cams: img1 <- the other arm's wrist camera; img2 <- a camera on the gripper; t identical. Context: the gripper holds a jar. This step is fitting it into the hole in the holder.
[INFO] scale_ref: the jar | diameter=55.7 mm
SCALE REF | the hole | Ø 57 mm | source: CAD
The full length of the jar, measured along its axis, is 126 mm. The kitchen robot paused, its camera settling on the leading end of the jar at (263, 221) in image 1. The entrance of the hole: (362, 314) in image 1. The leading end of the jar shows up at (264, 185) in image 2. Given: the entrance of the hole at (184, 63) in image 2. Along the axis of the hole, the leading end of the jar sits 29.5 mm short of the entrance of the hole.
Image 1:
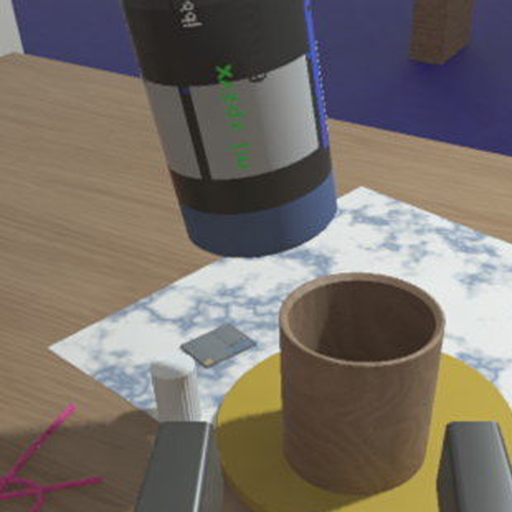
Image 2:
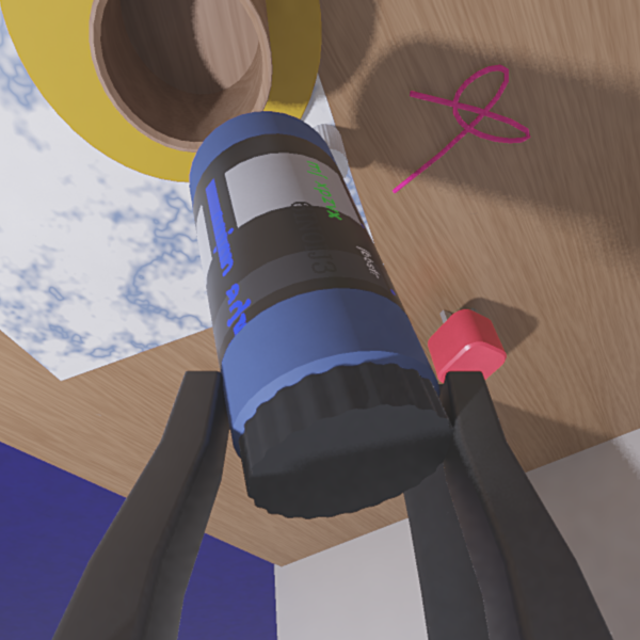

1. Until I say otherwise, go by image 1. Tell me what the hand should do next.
Tilt the jar's rear end 8.9 deg right, pivoting on its leading end. Shift the jar 37.3 mm right and 15.2 mm towards the camera. Then slide it straight in.
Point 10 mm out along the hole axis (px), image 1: (363, 291)
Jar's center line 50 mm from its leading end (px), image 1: (232, 74)
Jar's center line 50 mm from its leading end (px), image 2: (290, 270)
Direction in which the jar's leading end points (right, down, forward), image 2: [-0.25, -0.80, 0.55]
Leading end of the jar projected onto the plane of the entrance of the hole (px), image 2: (262, 149)
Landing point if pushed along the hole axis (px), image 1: (266, 292)
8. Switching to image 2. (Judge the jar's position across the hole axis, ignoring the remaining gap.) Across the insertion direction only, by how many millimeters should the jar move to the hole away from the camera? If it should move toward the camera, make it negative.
-26.2 mm
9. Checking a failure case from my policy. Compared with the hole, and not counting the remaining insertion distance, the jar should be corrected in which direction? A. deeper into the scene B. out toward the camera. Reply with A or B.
B
